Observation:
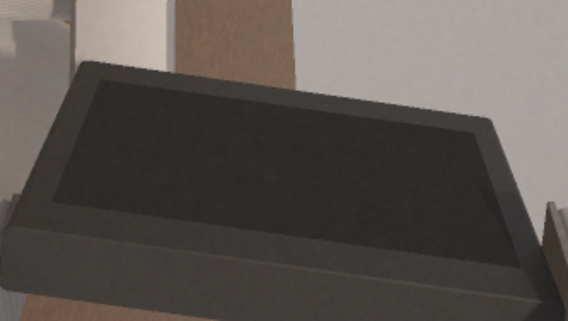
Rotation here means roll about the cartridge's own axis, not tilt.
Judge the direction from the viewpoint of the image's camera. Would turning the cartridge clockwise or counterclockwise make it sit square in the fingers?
Counterclockwise
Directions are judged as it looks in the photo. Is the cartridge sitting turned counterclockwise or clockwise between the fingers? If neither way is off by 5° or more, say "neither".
Clockwise
